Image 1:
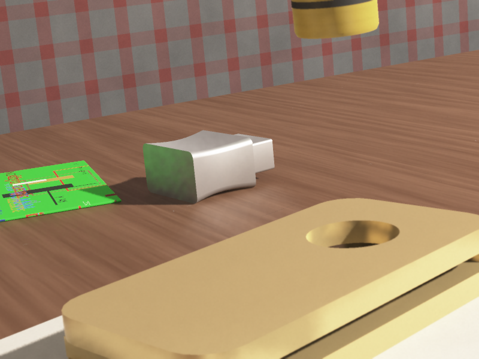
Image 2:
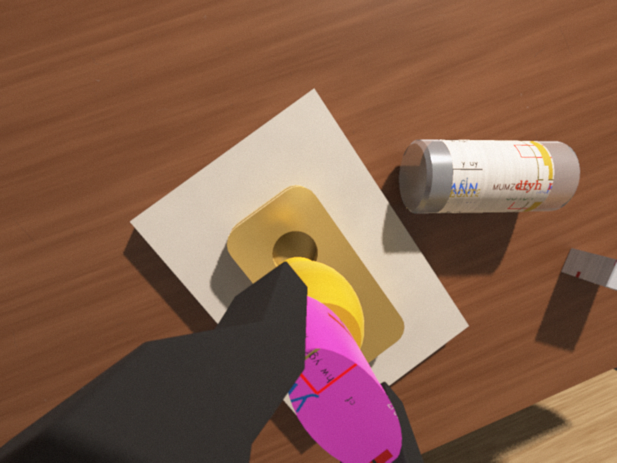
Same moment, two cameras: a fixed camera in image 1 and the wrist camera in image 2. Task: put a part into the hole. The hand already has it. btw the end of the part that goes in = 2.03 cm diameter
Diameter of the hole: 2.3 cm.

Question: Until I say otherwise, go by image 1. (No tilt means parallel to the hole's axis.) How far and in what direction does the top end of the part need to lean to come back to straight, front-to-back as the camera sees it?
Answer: 2° away from the camera
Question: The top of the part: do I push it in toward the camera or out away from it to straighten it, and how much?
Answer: Out away from the camera, 2 degrees
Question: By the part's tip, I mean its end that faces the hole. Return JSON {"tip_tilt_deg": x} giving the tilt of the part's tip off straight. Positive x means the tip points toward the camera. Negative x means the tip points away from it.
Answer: {"tip_tilt_deg": -2}
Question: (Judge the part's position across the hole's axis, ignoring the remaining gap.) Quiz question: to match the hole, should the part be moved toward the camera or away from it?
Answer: Toward it
